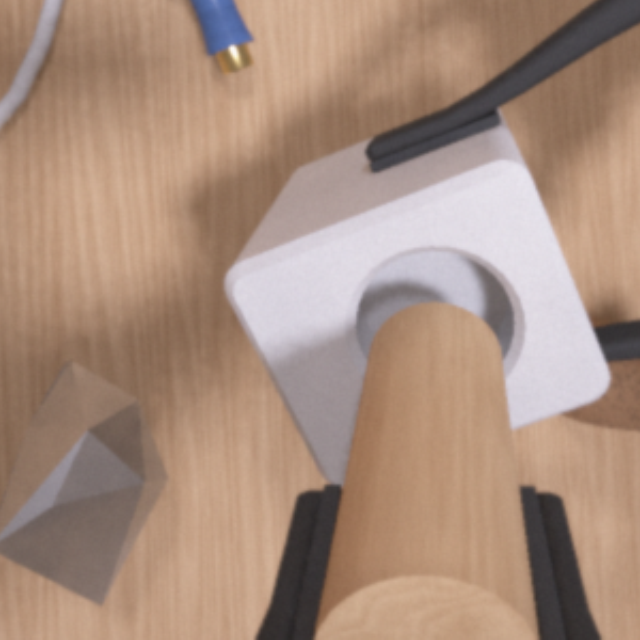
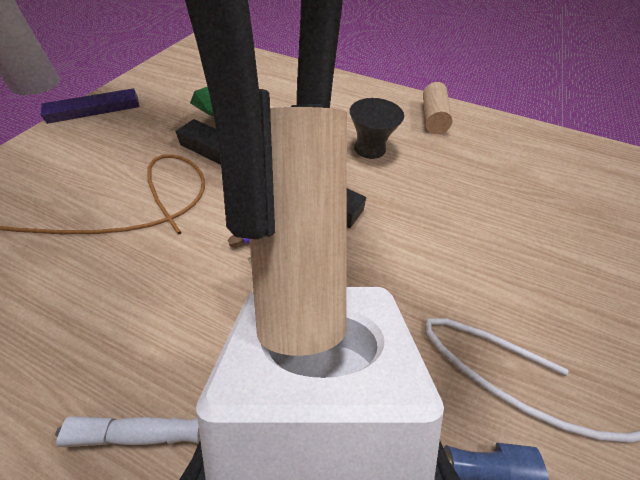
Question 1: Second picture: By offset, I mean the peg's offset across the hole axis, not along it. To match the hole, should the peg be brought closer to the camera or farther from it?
Closer

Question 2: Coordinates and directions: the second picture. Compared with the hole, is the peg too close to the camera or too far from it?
Too far

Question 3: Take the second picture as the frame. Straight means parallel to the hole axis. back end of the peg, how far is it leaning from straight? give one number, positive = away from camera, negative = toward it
+2°

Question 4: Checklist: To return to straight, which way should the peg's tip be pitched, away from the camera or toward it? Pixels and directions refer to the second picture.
The tip should be pitched 2° away from the camera.

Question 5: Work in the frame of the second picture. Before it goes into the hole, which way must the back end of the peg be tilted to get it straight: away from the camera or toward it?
The back end must be tilted 2° toward the camera.

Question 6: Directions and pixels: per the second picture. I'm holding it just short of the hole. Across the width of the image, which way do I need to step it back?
To the right.

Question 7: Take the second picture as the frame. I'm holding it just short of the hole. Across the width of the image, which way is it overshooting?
To the left.
